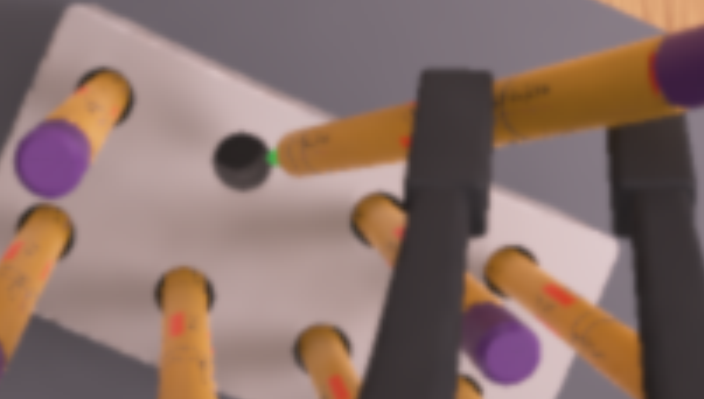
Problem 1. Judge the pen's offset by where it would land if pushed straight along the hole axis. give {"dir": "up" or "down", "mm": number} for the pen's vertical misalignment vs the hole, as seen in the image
{"dir": "up", "mm": 2}
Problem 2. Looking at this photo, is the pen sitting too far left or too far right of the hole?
It's sitting too far right.
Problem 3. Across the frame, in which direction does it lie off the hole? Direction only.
right
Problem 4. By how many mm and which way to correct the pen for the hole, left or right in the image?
4 mm left
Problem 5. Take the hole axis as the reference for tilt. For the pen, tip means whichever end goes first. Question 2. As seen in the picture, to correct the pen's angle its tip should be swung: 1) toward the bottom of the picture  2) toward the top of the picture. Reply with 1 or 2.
2
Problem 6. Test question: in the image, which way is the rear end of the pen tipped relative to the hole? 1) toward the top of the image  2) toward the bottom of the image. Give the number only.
1
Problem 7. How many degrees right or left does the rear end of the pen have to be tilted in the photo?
17.0° left.
